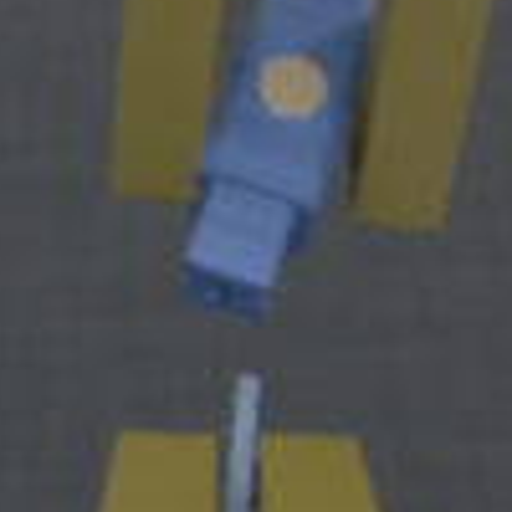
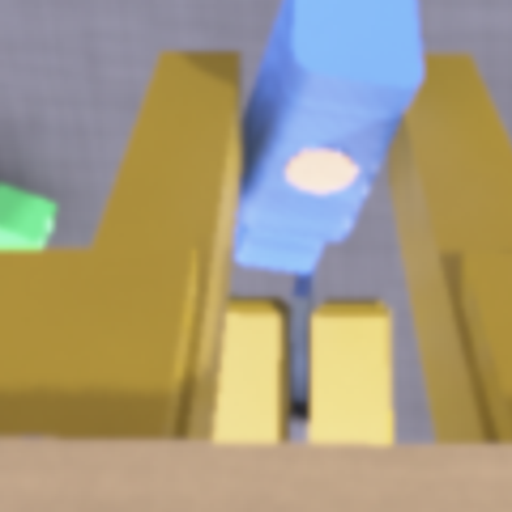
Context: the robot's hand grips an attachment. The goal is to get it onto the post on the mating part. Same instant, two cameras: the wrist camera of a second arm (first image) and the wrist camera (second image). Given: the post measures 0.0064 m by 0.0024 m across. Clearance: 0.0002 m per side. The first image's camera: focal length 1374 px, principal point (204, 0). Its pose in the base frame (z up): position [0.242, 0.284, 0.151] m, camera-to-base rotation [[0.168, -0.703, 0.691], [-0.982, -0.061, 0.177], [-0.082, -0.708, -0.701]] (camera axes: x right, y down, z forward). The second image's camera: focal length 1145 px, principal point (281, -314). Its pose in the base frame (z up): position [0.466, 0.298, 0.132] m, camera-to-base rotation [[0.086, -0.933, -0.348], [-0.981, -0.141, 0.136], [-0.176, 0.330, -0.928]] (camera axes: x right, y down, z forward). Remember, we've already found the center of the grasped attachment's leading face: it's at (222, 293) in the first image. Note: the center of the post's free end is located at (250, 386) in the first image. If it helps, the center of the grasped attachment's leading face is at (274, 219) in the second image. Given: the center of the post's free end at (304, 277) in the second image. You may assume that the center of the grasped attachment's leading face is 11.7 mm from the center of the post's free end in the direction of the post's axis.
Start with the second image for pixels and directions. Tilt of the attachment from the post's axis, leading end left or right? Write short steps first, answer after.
Leading end at (274, 219)
30 mm back along its center line: (327, 92)
If it were straight, that would be at (274, 78)
The difference has a component of 53.0 px right
At about 7.6 px/mm, that's 53.0 / 7.6 = 7.0 mm
Its back end leans asin(7.0 / 30) = 13° that way, so its leading end points left
Answer: Left
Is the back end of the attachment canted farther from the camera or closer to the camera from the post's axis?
Closer
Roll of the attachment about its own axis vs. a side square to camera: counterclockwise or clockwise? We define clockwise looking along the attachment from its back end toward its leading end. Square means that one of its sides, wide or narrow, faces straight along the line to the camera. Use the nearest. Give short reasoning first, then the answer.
Across its leading end, its midline runs from (238, 214) to (311, 225)
Square to the camera, that would run from (240, 203) to (309, 236)
So it's rolled about 19° counterclockwise
Answer: Counterclockwise
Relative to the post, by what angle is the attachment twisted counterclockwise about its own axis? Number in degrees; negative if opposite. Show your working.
Across its leading end, its midline runs from (238, 214) to (311, 225)
Matched to the post, that would run from (239, 207) to (310, 231)
So it's rolled about 10° counterclockwise
Answer: 10
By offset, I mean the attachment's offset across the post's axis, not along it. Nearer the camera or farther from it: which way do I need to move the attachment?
Nearer the camera.
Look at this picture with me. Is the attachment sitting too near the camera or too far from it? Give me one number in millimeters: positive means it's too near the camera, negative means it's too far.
-1.4 mm
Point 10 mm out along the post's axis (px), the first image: (257, 307)
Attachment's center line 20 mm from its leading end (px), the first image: (270, 157)
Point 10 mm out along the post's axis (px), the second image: (304, 236)
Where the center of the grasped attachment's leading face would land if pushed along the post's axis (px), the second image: (274, 268)
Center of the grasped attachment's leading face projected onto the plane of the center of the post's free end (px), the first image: (213, 385)
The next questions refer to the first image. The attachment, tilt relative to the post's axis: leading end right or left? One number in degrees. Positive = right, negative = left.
-14
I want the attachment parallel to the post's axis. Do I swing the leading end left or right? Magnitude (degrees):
14° right
